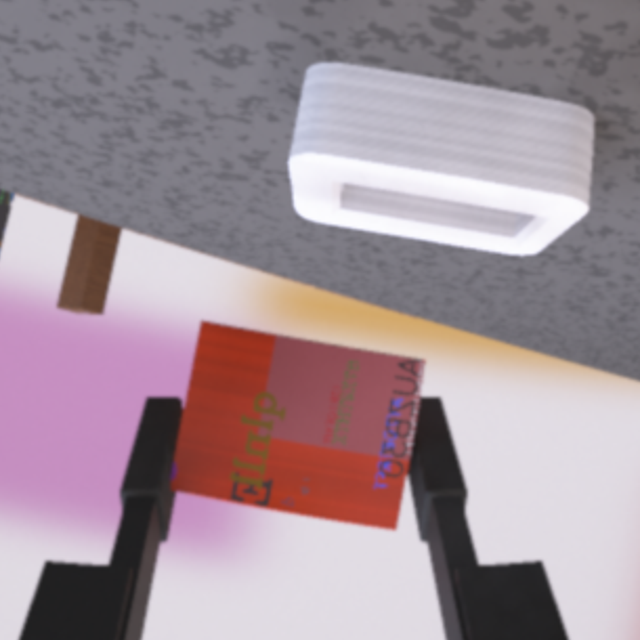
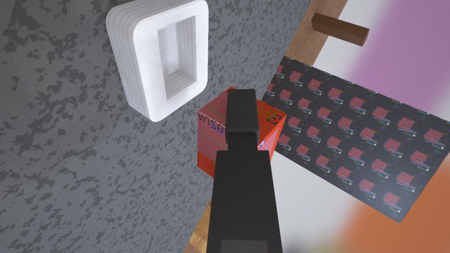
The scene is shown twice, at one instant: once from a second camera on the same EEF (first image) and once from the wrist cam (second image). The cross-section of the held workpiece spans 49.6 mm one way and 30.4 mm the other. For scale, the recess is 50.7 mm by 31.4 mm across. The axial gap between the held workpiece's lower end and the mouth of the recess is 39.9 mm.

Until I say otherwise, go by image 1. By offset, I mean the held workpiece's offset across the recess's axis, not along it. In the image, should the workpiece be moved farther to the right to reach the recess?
Yes
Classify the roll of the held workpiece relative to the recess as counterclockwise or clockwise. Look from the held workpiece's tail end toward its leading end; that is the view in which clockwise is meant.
Clockwise
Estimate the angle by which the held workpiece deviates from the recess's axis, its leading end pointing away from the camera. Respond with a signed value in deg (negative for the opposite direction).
0
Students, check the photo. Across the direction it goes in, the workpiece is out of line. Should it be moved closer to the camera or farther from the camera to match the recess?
Farther
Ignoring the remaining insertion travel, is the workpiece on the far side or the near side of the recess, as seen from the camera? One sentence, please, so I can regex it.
It is on the near side.
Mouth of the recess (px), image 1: (433, 217)
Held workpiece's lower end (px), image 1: (312, 346)
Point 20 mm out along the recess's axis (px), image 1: (422, 291)
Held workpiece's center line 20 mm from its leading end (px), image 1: (297, 429)
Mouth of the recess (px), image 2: (182, 61)
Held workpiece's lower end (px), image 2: (213, 128)
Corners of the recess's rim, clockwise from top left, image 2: (159, 31), (197, 15), (198, 82), (168, 101)
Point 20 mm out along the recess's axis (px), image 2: (205, 72)
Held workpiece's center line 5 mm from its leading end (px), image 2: (219, 132)
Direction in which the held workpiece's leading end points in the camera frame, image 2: [-0.79, -0.47, 0.39]
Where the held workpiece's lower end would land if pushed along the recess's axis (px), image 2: (169, 101)
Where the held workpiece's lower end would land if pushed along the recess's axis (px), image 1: (340, 184)
